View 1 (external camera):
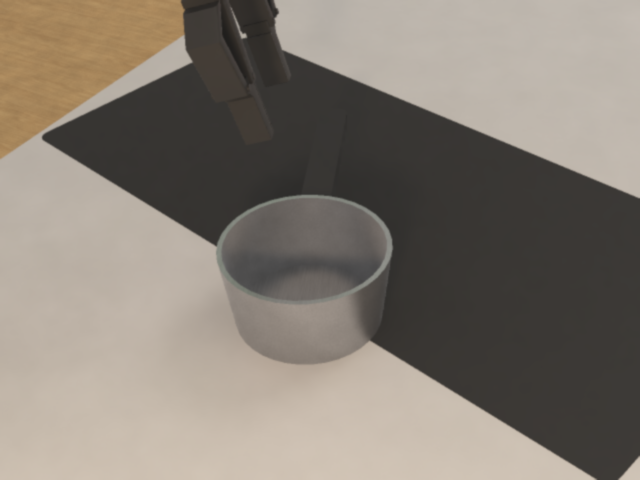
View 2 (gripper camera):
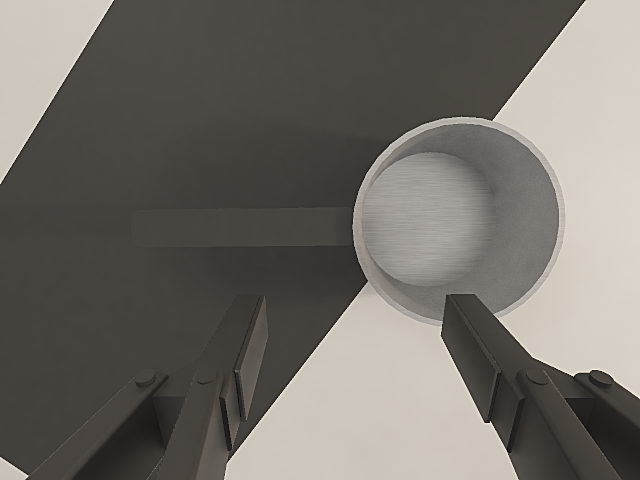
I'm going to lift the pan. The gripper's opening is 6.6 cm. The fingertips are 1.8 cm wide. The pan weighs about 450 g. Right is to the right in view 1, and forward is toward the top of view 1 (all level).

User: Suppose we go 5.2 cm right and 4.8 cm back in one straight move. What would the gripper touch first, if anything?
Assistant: Nothing
